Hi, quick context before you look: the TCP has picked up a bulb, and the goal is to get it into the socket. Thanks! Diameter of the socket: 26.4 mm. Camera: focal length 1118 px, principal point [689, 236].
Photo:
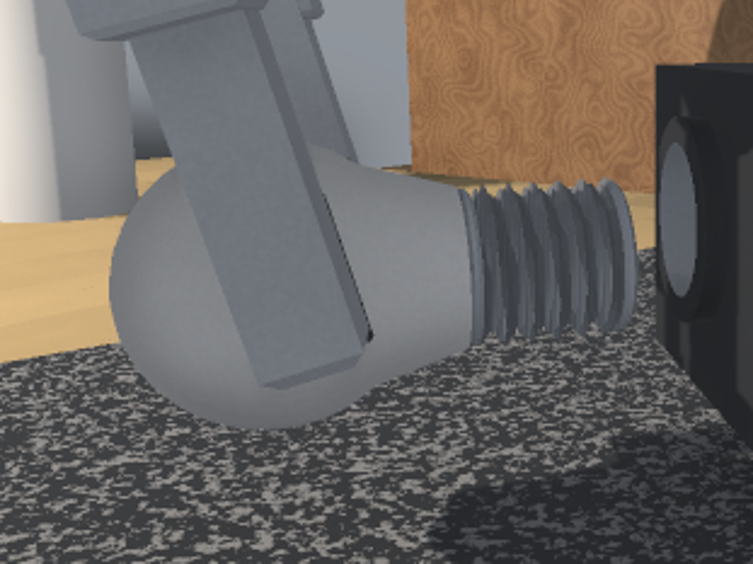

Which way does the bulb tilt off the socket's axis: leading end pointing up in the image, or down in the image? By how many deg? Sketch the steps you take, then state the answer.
Leading end at [618, 254]
50 mm back along its center line: [300, 280]
If it were straight, that would be at [300, 268]
The difference has a component of 11.4 px down in the image
At about 6.52 px/mm, that's 11.4 / 6.52 = 1.7 mm
Its rear end leans asin(1.7 / 50) = 2° that way, so its leading end points up in the image
Answer: up, 2°

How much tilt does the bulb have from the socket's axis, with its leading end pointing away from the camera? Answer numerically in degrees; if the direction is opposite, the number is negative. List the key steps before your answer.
If it were straight, the bulb would be seen about 79° from end-on
It's seen about 76° from end-on
Its rear end leans 79 - 76 = 3° towards the camera, so its leading end points away from the camera
Answer: 3

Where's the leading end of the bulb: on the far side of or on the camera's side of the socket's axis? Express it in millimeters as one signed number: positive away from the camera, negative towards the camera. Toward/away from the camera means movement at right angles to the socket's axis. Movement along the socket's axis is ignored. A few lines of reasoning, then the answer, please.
Leading end at [618, 254], socket at [677, 219]
Gap along the axis ≈ 11.1 mm
Pushed straight in, it lands at [683, 251]
Its miss has a component of 4.9 px towards the camera
Scale that way ≈ 1.4 px/mm
Offset = 4.9 / 1.4 = 3.5 mm
Answer: -3.5
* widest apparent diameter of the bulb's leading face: 141 px
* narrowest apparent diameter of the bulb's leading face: 35 px
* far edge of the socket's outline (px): [660, 221]
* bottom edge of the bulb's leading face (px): [623, 325]
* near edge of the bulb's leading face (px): [637, 254]
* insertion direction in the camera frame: [0.97, -0.04, 0.25]
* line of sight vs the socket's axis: 76°
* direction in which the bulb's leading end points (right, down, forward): [0.95, -0.07, 0.31]
